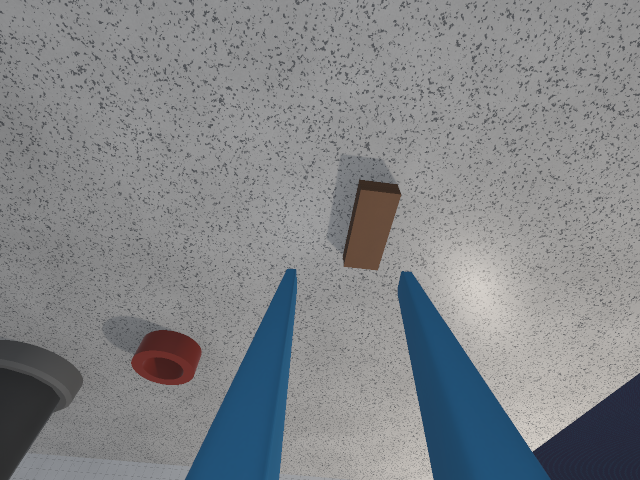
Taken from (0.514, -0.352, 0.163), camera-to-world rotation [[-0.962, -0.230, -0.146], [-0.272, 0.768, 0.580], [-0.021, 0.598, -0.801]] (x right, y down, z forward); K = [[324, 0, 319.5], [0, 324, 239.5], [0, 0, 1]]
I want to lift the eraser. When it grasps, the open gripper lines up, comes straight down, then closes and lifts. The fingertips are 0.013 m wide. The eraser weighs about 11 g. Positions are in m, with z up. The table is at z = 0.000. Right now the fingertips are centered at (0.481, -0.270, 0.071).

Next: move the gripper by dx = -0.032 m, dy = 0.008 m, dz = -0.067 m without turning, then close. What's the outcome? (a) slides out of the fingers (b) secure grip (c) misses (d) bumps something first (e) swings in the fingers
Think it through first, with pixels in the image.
Open fingertips: (356, 220) and (424, 221)
Their height above the table: 0.003 m
Way in: a finger hits the eraser at (357, 220).
Answer: d
